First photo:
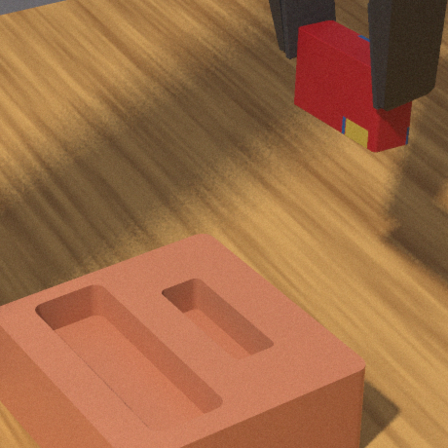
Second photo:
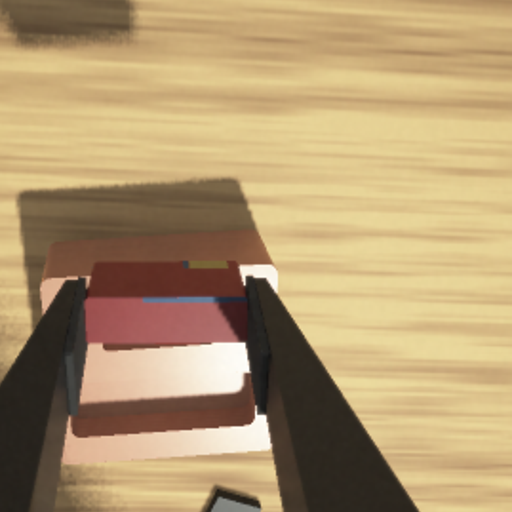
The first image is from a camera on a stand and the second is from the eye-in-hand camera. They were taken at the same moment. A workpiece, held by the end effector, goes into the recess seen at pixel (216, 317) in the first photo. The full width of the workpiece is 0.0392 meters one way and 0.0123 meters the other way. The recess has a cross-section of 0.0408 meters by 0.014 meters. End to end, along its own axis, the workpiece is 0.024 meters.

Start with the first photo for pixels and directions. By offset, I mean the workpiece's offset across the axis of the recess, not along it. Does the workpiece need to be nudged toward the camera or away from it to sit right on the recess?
Toward it
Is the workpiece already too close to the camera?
No
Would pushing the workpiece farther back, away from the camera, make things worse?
Yes
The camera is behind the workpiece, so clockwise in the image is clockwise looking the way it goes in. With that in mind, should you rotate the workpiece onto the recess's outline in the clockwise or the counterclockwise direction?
Rotate it in the counterclockwise direction.
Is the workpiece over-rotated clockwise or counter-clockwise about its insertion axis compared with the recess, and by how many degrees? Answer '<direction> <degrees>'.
clockwise 2
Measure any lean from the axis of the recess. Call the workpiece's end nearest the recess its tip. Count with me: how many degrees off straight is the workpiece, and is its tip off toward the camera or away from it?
5 degrees, toward the camera.
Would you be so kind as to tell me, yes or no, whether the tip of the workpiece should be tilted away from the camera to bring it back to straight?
Yes
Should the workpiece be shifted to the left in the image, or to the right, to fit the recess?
It should be shifted to the left.
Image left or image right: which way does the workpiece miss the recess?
Image right
